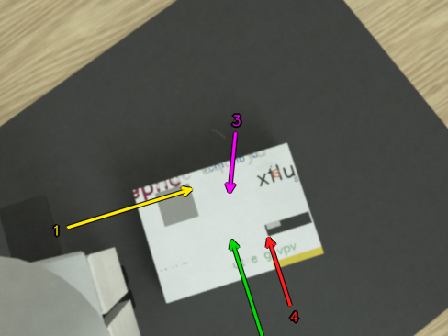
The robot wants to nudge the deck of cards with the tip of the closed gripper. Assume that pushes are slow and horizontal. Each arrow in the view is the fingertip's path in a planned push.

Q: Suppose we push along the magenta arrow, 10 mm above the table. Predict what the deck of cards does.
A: It slides along with almost no turn.
